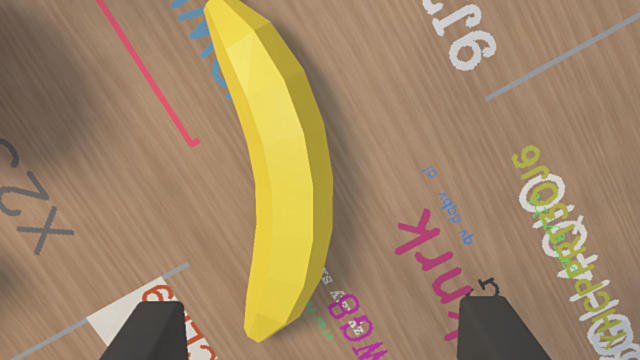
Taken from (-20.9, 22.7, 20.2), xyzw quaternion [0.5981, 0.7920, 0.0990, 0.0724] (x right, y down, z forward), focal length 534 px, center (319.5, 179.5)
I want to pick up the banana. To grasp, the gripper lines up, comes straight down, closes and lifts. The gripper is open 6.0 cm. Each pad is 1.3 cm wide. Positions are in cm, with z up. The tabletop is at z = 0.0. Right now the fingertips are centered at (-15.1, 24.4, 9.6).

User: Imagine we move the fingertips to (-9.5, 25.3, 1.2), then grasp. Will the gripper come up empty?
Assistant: Yes.
